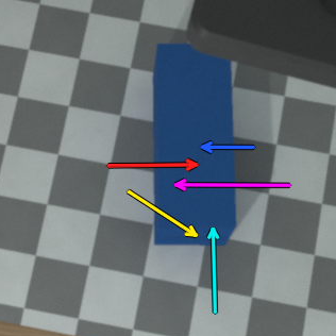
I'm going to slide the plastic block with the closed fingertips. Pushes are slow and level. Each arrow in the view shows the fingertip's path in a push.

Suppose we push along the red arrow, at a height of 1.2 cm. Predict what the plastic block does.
It slides, and turns counterclockwise by about 20° (seen from above).

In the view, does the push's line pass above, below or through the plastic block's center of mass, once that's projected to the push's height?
Below it

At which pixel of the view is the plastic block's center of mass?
(191, 146)

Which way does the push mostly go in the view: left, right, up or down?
right
